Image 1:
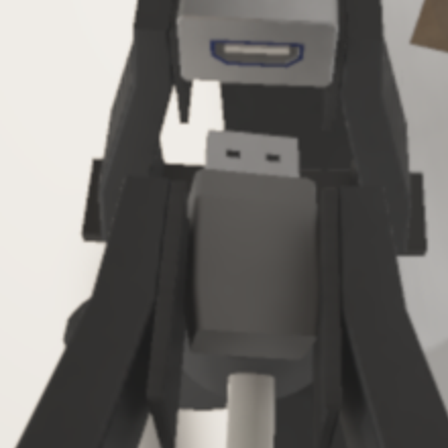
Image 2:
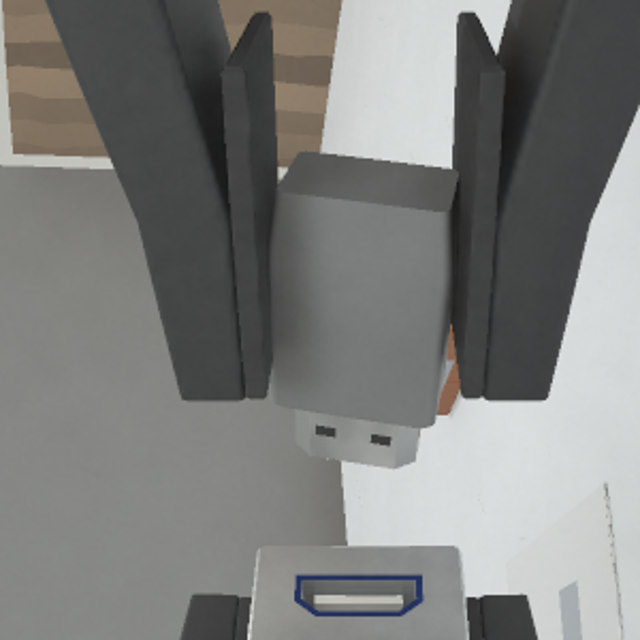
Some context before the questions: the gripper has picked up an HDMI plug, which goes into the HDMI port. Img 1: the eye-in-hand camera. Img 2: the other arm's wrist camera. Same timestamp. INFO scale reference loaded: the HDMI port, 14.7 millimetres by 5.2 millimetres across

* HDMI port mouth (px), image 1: (256, 54)
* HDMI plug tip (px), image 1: (250, 140)
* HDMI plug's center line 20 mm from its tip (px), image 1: (251, 254)
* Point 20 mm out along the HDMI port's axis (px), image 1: (251, 149)
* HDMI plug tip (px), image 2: (355, 451)
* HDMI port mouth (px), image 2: (358, 595)
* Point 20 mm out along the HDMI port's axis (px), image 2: (357, 483)
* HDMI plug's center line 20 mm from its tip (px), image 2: (363, 305)
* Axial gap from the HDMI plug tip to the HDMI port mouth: 21.2 mm
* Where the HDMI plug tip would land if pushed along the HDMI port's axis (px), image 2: (357, 571)
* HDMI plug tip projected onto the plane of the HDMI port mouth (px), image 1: (256, 38)

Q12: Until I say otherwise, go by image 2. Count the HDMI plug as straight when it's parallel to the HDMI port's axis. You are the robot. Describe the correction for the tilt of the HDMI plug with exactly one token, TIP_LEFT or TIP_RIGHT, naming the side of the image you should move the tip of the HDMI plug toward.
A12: TIP_RIGHT

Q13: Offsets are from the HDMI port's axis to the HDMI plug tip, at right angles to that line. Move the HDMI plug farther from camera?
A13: No

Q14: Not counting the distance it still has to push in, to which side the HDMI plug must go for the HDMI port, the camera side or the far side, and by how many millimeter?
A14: To the camera side, 4.2 mm.

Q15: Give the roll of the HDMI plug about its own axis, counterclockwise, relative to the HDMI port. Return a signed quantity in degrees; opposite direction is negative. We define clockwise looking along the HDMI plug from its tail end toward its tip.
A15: -10
